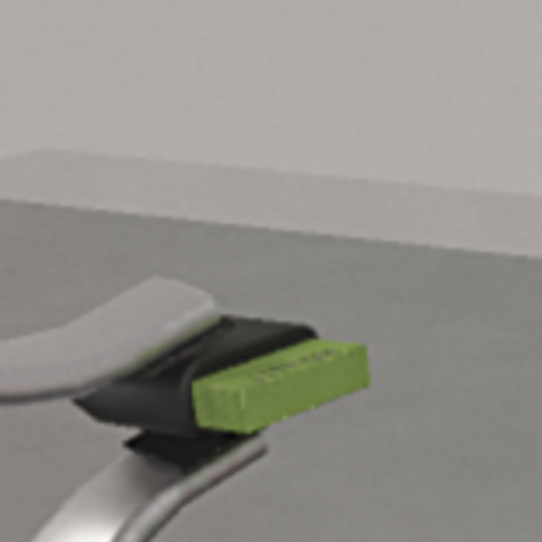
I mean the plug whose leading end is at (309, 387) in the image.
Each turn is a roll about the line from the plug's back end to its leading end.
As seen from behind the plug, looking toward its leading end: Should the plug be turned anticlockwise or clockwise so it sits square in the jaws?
Clockwise
